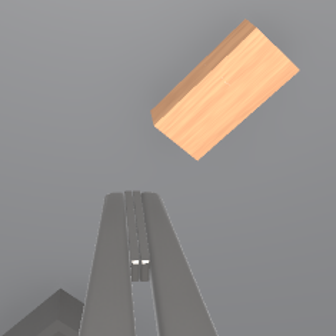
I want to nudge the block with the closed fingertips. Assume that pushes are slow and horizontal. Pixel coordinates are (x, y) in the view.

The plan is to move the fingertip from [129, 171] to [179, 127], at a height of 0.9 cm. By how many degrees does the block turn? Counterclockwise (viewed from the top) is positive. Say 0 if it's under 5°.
0
